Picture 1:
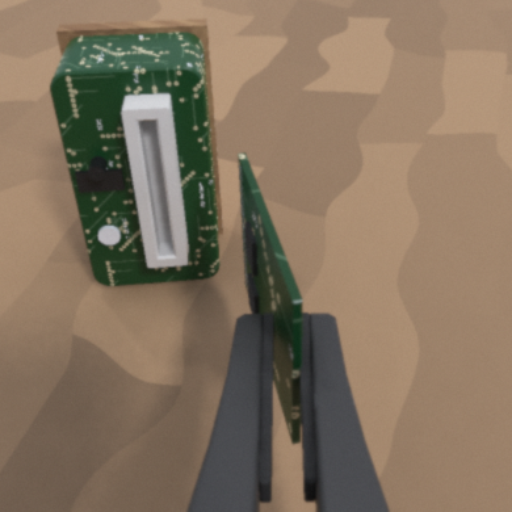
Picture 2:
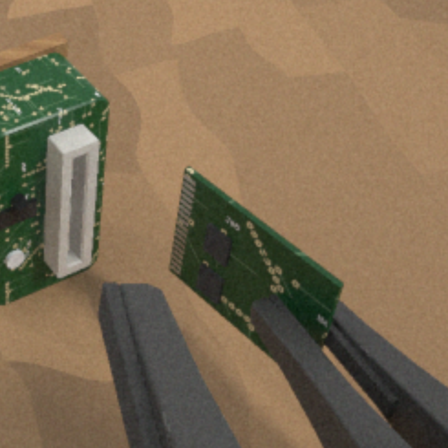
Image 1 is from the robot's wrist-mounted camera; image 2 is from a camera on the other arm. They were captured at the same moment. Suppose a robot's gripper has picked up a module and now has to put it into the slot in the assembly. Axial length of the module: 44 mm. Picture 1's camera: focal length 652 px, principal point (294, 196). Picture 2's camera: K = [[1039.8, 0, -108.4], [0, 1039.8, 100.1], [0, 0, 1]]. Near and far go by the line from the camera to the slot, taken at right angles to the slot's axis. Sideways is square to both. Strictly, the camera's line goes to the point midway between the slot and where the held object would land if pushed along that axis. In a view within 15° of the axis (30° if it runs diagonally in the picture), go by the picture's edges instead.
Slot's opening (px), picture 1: (157, 194)
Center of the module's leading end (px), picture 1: (245, 222)
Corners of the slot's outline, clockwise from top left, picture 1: (137, 122), (155, 121), (174, 256), (158, 257)
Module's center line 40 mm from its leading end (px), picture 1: (291, 361)
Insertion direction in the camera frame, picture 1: [-0.12, -0.57, 0.81]
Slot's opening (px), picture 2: (77, 212)
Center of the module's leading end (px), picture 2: (178, 219)
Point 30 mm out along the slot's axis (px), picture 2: (148, 295)
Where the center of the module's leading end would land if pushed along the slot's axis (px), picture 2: (144, 184)
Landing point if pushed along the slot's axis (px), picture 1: (241, 186)
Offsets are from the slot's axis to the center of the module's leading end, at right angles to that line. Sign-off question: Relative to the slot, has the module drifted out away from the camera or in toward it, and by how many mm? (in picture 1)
In toward the camera, 2.2 mm
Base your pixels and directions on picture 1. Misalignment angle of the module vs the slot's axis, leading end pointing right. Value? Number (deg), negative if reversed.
-8
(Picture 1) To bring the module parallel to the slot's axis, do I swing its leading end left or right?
Right
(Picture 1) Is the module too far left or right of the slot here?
right
